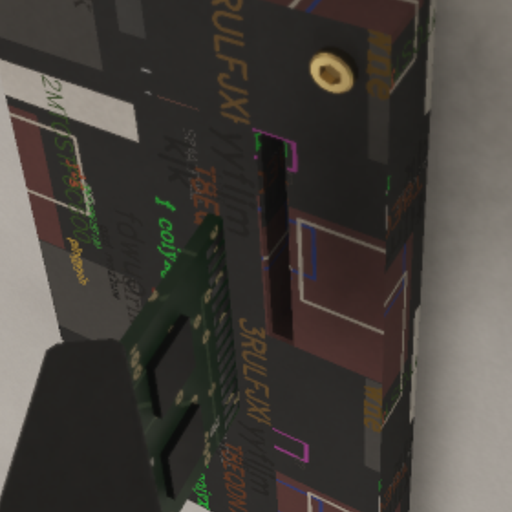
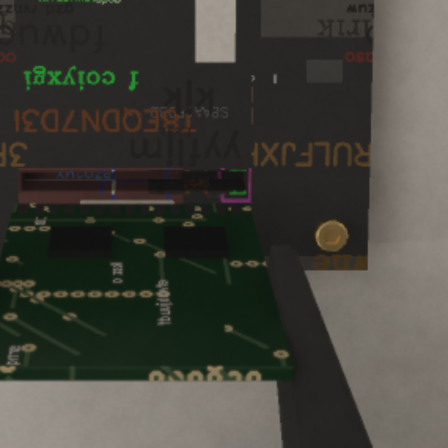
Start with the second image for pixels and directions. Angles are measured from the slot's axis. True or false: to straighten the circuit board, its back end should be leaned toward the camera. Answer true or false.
true
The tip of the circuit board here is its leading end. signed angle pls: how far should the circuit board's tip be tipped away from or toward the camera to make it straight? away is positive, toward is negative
+4°
